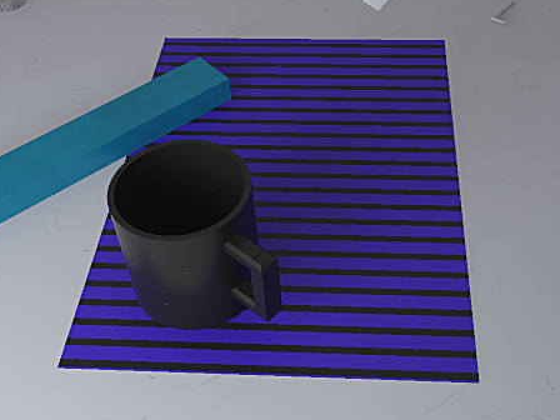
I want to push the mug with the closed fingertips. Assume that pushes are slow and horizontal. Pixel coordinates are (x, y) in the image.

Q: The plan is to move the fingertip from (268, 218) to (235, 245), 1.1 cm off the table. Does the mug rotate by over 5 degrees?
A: No.
